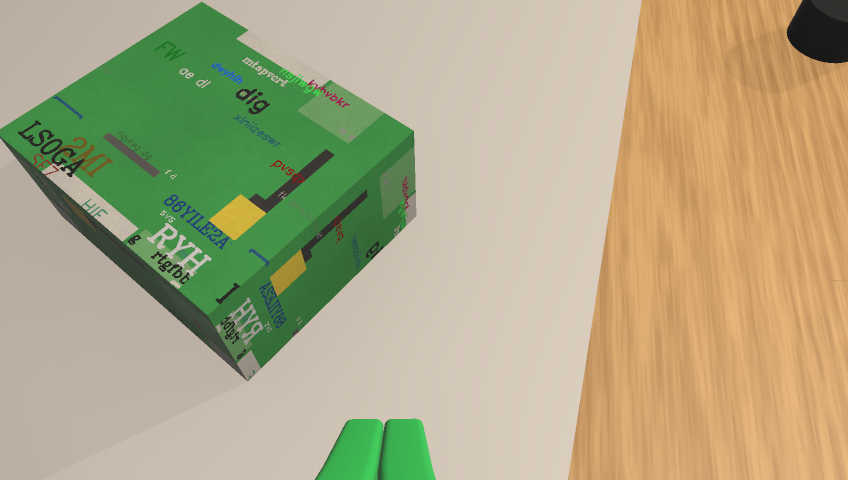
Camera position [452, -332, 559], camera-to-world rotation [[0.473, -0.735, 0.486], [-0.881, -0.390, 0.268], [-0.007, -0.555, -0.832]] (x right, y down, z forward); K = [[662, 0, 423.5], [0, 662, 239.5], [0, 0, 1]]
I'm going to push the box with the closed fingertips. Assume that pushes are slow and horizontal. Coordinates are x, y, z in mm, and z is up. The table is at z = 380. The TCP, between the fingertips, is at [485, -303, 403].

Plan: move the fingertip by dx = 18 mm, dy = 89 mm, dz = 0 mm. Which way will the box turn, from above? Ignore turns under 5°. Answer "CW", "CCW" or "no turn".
CW

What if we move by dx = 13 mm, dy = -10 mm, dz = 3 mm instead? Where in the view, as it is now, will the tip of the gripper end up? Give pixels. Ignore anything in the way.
[447, 428]

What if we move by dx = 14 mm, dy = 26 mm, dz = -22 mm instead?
[334, 393]

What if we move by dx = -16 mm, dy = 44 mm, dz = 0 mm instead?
[191, 435]
